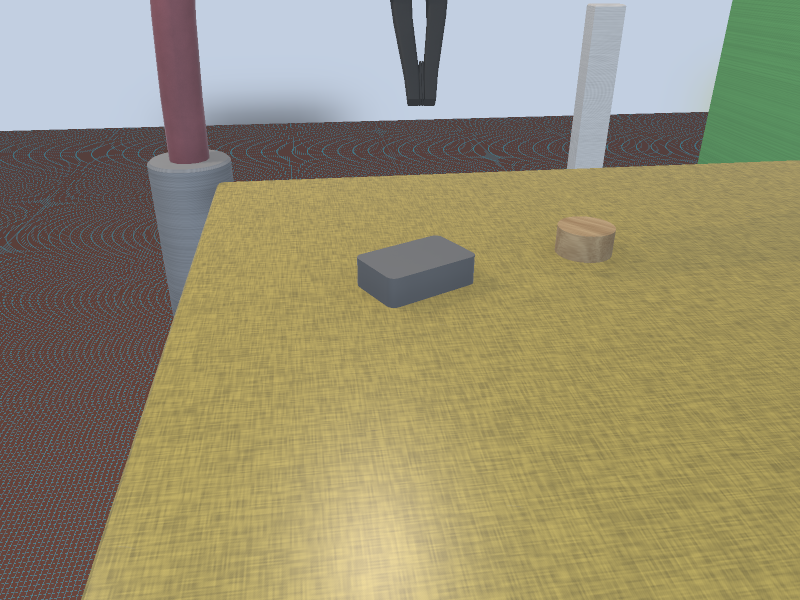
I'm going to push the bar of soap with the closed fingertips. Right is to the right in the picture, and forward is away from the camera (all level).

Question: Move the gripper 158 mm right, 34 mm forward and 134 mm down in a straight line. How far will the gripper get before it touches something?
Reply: About 156 mm
